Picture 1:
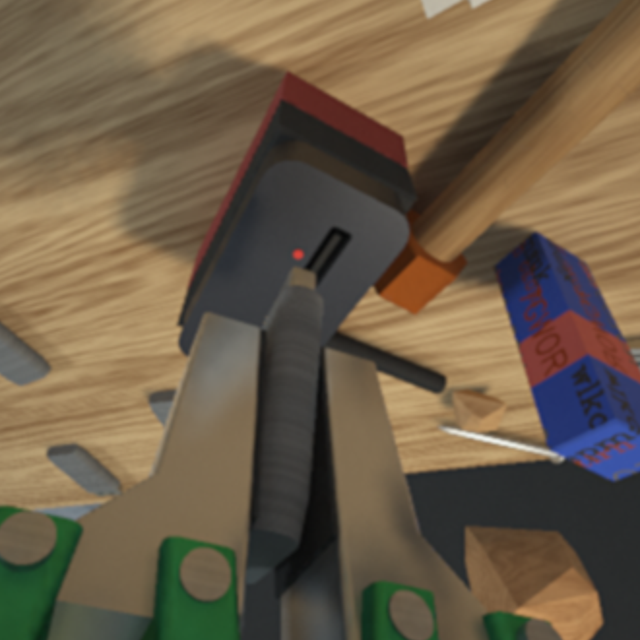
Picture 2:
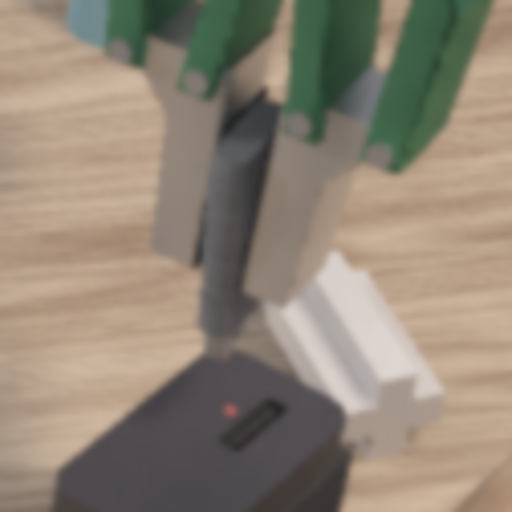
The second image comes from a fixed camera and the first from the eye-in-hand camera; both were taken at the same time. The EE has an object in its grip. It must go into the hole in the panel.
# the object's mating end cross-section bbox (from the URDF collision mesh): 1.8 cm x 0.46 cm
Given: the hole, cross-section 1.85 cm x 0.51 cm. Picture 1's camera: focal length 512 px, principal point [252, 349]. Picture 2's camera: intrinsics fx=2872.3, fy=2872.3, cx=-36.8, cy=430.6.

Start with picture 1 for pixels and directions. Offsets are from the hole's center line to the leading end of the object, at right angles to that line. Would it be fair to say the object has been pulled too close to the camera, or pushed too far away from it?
pulled

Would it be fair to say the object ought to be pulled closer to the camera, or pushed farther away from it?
pushed

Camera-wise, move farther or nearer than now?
Farther

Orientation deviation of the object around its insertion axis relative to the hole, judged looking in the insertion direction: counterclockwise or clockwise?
counterclockwise

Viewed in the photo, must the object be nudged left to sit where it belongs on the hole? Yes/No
No

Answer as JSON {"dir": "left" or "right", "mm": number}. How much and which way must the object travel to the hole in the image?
{"dir": "right", "mm": 6.4}

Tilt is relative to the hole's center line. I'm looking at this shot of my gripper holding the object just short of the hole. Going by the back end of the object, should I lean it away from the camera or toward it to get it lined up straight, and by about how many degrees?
Toward the camera, 5°

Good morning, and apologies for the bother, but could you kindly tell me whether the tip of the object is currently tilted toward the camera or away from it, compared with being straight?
Toward

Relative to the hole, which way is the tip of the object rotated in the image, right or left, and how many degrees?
Right, 4 degrees

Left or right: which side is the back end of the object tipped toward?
Left

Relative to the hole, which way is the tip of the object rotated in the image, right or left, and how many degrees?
Right, 4 degrees
